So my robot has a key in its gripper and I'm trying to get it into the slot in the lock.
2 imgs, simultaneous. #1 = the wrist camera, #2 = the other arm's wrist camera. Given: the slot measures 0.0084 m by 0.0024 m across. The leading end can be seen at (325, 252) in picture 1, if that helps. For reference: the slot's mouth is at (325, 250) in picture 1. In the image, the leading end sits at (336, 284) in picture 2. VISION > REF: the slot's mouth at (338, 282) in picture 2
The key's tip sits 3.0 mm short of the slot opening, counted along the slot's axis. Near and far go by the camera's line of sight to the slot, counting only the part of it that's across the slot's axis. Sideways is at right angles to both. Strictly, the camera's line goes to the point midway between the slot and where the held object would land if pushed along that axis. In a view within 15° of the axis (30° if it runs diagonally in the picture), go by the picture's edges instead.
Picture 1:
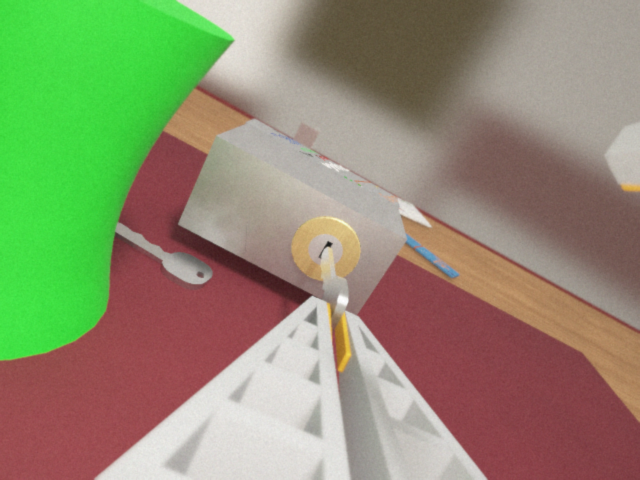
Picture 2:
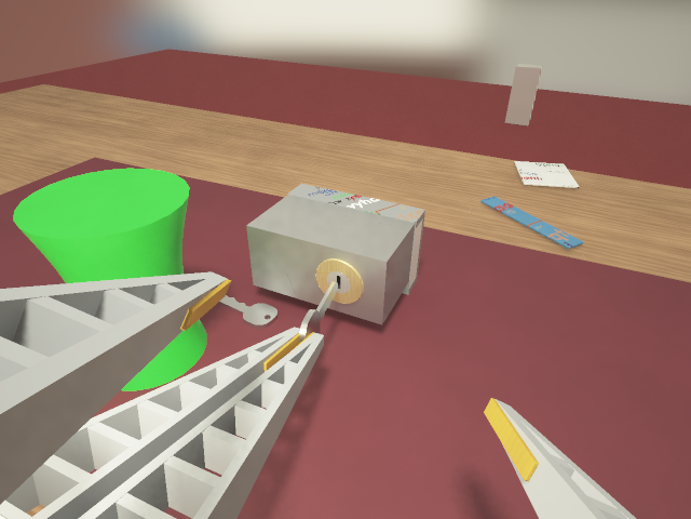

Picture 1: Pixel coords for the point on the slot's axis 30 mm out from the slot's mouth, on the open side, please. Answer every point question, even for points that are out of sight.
(318, 283)
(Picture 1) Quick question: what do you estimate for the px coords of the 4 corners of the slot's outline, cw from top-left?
(327, 240), (333, 243), (323, 260), (318, 257)
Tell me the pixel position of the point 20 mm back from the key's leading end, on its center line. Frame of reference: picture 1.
(327, 277)
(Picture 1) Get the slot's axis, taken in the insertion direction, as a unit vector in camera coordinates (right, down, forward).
[0.10, -0.34, 0.94]
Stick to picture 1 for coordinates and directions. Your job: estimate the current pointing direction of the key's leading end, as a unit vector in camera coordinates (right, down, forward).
[-0.03, -0.39, 0.92]
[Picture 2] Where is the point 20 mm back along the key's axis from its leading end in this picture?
(323, 307)
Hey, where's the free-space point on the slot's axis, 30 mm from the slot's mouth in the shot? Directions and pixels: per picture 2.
(311, 314)
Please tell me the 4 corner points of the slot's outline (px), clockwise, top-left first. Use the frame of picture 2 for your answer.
(336, 275), (340, 276), (340, 289), (336, 288)
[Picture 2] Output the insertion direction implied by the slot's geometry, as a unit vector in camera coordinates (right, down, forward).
[0.42, -0.49, 0.76]
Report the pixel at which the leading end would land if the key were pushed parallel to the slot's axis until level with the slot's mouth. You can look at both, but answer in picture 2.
(338, 282)
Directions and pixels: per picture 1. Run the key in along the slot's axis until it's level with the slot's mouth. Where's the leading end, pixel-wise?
(325, 249)
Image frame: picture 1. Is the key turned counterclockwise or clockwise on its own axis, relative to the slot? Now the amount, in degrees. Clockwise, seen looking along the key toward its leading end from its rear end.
4° counterclockwise
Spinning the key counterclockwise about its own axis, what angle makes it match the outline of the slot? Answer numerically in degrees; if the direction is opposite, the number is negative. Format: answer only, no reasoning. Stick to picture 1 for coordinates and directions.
-4
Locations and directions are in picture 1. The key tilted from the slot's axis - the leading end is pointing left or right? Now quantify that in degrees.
8° left
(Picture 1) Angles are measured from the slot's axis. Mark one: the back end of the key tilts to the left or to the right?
right
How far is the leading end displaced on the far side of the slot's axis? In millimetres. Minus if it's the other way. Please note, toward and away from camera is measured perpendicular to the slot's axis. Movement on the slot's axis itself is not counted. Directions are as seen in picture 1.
0
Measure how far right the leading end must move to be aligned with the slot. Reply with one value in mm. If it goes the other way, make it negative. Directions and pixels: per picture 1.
0
